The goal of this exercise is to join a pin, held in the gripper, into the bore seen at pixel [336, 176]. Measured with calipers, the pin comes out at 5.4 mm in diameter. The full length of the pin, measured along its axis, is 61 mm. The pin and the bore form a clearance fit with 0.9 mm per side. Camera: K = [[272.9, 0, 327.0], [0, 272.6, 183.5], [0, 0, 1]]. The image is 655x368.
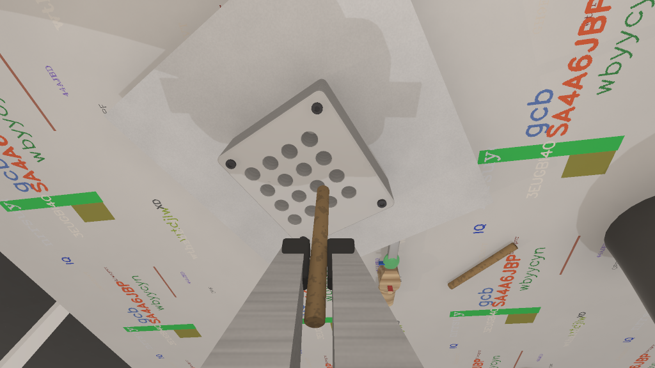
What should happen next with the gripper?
Swing the pin's back end 2 deg away from the camera, pivoting on its tip. Move the pin 5.8 mm right and 1.5 mm towards the camera. Then slide it straight in.
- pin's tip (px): [323, 190]
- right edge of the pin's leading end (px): [329, 190]
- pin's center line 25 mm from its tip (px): [320, 227]
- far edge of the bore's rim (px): [336, 182]
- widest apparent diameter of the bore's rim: 16 px
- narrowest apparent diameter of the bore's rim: 13 px
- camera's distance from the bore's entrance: 12.7 cm
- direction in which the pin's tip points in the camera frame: [0.02, -0.52, 0.85]
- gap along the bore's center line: 9.6 mm
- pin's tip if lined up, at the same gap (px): [336, 187]
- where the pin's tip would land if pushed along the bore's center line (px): [324, 178]
